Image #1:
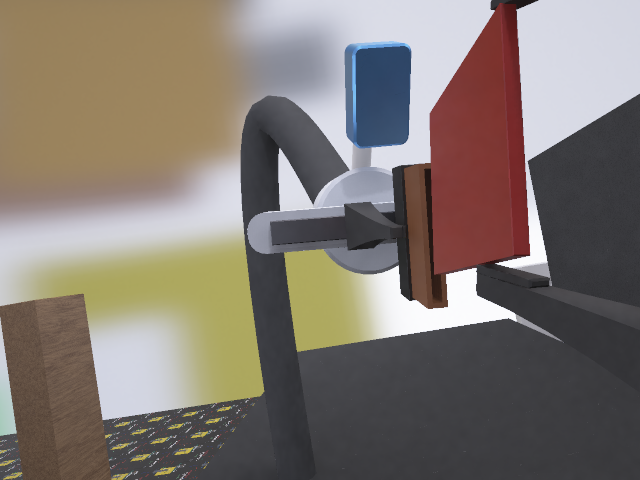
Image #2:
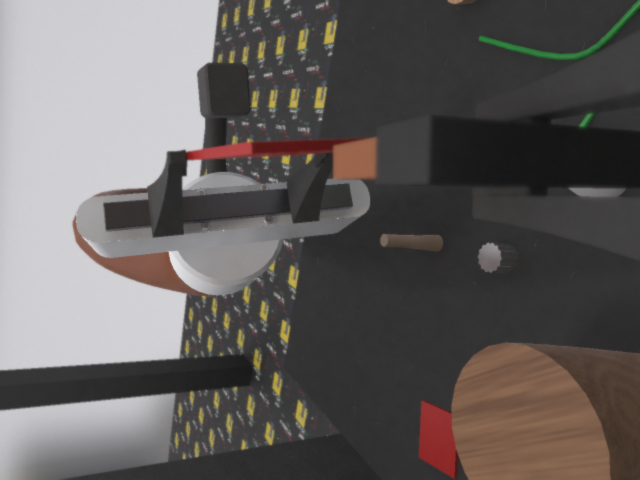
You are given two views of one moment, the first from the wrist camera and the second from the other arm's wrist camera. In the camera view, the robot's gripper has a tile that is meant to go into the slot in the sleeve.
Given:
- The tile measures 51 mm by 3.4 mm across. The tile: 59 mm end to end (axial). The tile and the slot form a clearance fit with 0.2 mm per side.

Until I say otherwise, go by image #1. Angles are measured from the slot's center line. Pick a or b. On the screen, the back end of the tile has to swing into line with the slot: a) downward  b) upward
a
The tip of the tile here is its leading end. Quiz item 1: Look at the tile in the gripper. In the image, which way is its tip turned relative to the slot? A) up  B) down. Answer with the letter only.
B
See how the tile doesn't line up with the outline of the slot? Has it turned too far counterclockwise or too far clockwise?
clockwise
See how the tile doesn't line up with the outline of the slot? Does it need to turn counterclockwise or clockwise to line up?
counterclockwise
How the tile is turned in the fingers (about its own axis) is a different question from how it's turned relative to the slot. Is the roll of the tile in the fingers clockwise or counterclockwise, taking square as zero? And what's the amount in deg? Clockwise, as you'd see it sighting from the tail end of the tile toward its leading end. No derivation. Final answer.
0°
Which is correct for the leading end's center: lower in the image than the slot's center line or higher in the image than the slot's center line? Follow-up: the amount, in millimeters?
Higher, 15.7 mm
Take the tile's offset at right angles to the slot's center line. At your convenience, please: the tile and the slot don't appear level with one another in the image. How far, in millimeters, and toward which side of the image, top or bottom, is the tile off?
Toward the top, 15.7 mm
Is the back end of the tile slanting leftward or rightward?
It slants leftward.
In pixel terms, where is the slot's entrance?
[433, 236]
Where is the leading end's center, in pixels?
[436, 192]
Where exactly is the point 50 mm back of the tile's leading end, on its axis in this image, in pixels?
[498, 139]
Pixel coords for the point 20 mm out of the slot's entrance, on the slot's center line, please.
[449, 240]
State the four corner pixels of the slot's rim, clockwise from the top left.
[424, 168], [434, 168], [442, 302], [432, 303]
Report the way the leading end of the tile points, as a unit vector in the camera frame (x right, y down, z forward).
[-0.03, 0.13, 0.99]
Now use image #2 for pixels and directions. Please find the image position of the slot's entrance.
[431, 165]
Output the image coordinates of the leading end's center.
[326, 144]
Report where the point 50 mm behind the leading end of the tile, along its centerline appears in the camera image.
[256, 152]
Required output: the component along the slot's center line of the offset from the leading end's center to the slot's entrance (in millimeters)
32.9 mm
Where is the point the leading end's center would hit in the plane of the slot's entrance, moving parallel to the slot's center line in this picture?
[376, 134]
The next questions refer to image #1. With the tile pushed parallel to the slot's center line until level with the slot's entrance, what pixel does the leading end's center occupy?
[411, 194]
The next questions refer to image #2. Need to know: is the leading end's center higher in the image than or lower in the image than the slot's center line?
Higher
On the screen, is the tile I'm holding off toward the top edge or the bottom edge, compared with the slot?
top
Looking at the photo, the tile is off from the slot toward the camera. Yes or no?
Yes
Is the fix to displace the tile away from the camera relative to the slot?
Yes
